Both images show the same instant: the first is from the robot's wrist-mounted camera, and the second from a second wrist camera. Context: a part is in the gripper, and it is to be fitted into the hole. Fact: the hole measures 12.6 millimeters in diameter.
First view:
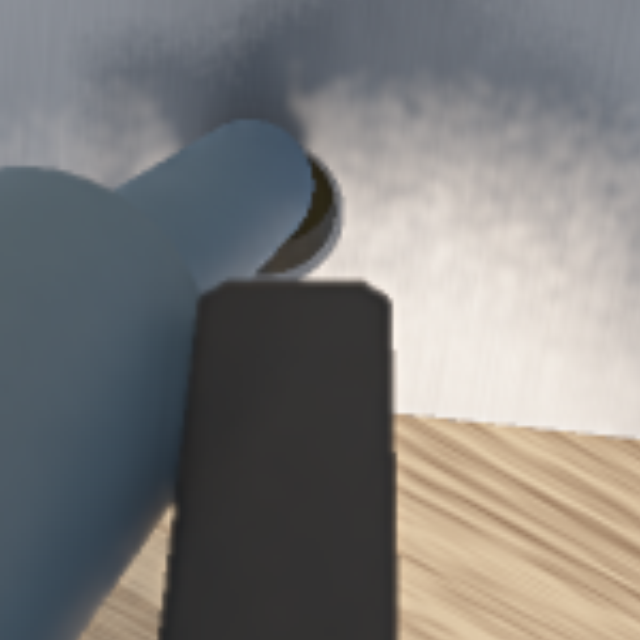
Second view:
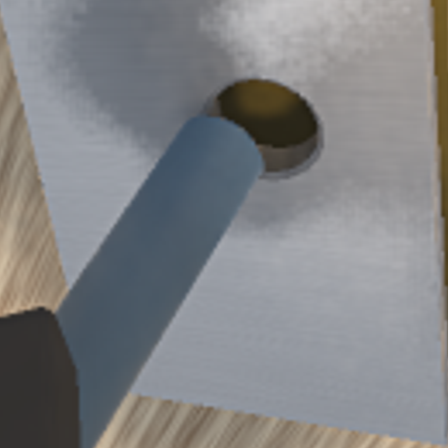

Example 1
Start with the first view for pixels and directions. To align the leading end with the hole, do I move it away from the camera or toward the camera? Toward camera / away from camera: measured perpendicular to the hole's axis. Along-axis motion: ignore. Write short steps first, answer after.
The first view: leading end at (255, 179), hole at (260, 212)
The second view: leading end at (227, 140), hole at (261, 130)
Let g be the gap along the axis, d the offset away from the first view's camera, and s the offset to the right in the first view
s ≈ -0.8 mm
In the first view it looks -2.5 mm out along the axis: 0.5 g + 0.87 d + 0.01 s = -2.5
In the second view it looks 2.4 mm out along the axis: 0.59 g - 0.26 d - 0.76 s = 2.4
Solving: g = 1.4 mm, d = -3.7 mm
Final answer: away

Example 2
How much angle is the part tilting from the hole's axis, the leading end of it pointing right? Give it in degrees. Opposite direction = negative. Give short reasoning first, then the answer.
Leading end at (255, 179)
30 mm back along its center line: (127, 283)
If it were straight, that would be at (214, 429)
The difference has a component of 108.5 px left
At about 17.21 px/mm, that's 108.5 / 17.21 = 6.3 mm
Its tail end leans asin(6.3 / 30) = 12° that way, so its leading end points right
Final answer: 12

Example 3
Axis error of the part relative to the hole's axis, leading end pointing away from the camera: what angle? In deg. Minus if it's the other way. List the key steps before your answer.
Leading end at (255, 179)
30 mm back along its center line: (127, 283)
If it were straight, that would be at (214, 429)
The difference has a component of 113.7 px toward the camera
At about 14.88 px/mm, that's 113.7 / 14.88 = 7.6 mm
Its tail end leans asin(7.6 / 30) = 15° that way, so its leading end points away from the camera
Final answer: 15
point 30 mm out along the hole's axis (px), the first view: (222, 467)
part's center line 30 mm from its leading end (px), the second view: (91, 349)
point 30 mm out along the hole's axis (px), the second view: (196, 315)
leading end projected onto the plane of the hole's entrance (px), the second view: (229, 133)
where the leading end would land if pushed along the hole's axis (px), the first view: (256, 171)
